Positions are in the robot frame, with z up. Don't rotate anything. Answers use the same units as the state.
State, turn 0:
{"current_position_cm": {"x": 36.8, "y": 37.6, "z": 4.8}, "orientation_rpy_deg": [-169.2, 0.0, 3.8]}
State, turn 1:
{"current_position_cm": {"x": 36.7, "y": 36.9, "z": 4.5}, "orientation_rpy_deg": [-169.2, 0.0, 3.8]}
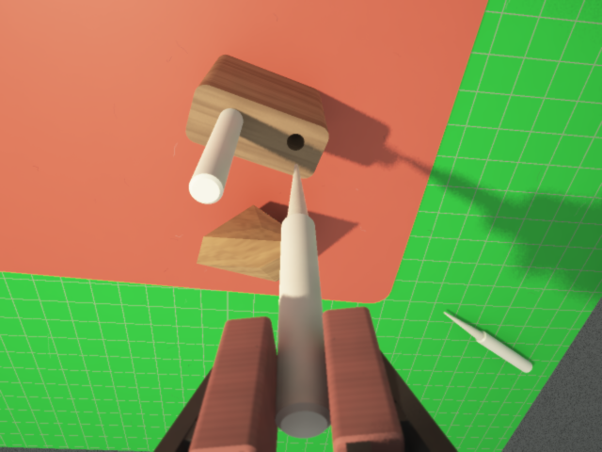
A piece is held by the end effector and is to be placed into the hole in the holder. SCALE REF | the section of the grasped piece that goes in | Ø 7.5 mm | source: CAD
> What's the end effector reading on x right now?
36.7 cm

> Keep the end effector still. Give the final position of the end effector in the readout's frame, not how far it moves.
{"x": 36.7, "y": 36.9, "z": 4.5}
